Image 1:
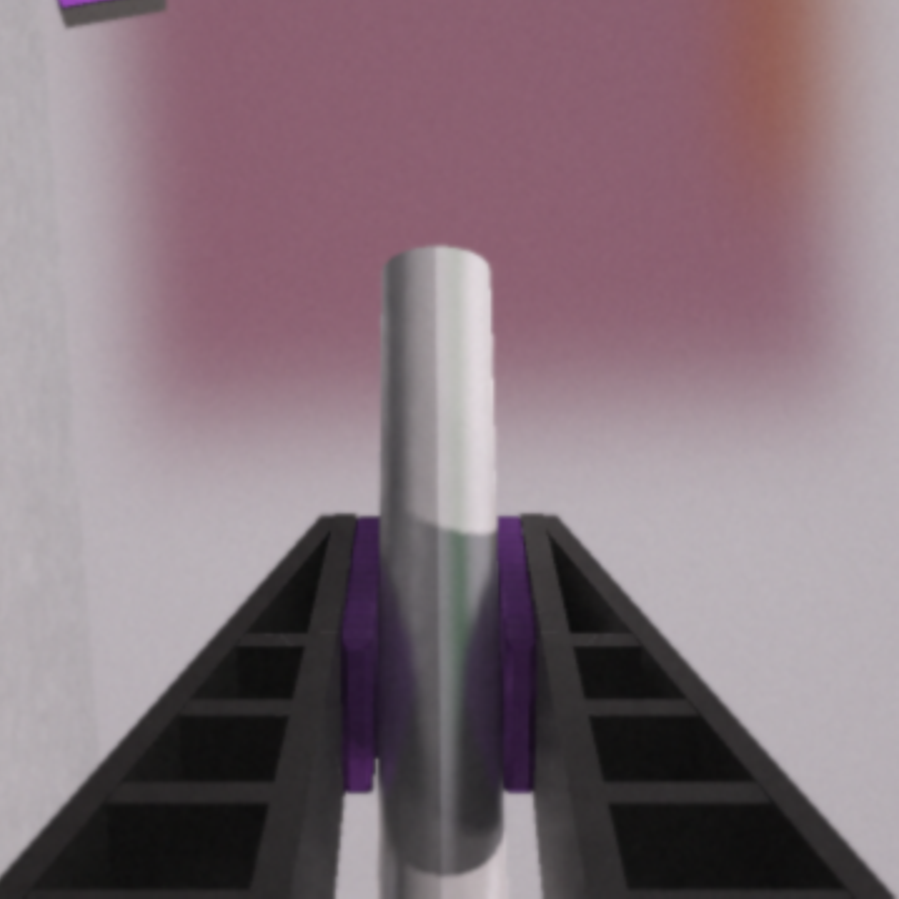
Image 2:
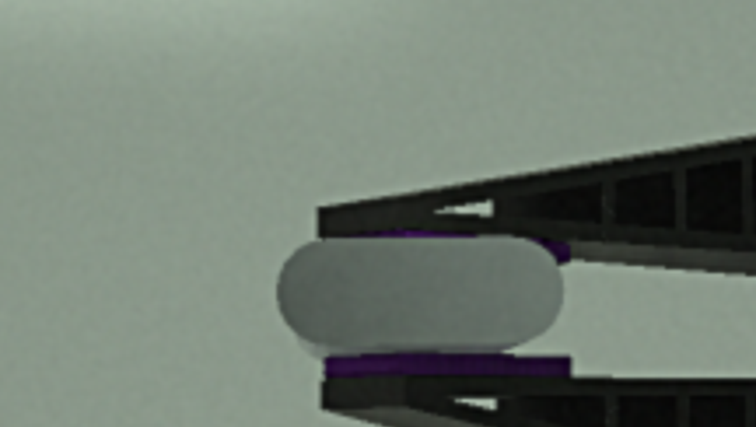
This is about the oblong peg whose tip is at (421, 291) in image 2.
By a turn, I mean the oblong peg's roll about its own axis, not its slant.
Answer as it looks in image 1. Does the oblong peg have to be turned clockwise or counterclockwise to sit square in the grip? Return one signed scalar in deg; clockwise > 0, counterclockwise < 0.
0.0
